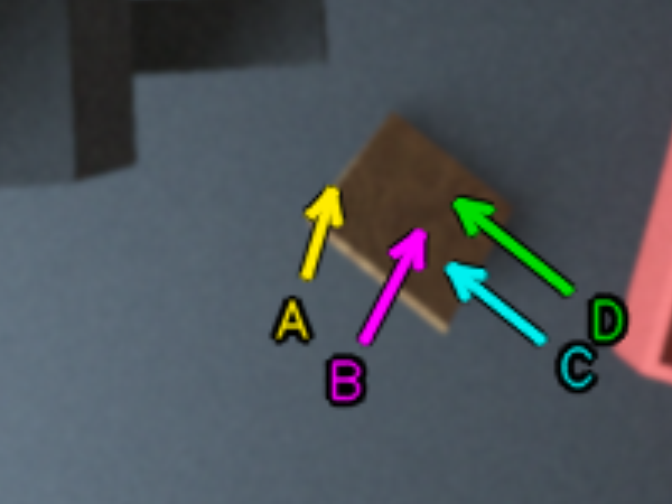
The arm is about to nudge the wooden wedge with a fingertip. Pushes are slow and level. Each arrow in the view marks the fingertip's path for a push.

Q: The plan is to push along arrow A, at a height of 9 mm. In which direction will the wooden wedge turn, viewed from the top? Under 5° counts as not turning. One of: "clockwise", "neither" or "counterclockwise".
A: clockwise
